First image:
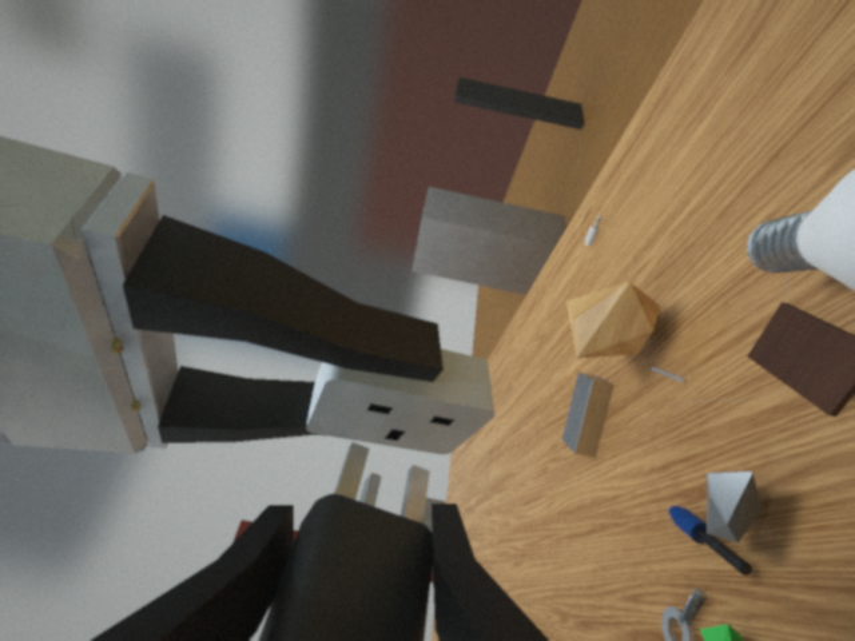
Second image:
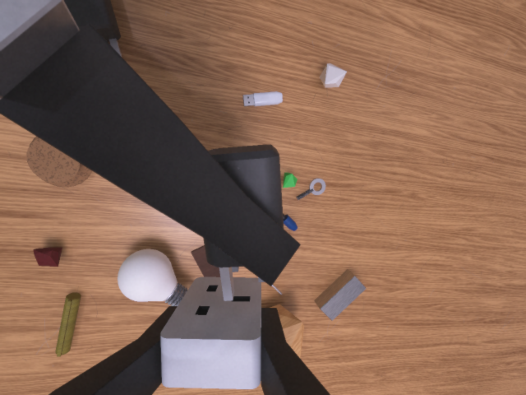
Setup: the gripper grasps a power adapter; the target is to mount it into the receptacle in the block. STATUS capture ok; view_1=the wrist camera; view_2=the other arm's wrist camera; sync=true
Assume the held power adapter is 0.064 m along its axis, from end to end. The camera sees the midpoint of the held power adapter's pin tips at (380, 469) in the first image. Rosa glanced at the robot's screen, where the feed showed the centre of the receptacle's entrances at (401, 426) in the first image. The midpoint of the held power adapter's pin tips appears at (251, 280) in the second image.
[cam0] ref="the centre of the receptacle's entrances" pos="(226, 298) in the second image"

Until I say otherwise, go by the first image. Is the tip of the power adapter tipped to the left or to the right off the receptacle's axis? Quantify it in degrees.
9° right

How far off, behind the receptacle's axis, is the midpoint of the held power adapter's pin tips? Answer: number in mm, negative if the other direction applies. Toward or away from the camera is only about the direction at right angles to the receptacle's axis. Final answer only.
11.6

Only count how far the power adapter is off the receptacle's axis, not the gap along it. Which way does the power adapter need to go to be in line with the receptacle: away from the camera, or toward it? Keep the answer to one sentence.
It needs to go toward the camera.

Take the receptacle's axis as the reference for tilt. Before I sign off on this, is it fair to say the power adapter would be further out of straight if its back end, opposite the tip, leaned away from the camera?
No

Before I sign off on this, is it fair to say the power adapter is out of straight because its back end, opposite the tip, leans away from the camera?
No
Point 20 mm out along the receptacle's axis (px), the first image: (399, 486)
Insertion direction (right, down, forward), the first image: [0.01, -0.76, 0.65]
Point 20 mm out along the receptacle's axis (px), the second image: (226, 260)
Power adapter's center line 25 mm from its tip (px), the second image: (247, 234)
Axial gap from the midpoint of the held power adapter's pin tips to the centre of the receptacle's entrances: 10.8 mm
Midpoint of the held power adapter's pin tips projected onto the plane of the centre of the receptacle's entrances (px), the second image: (251, 302)
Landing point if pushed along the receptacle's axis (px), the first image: (382, 439)
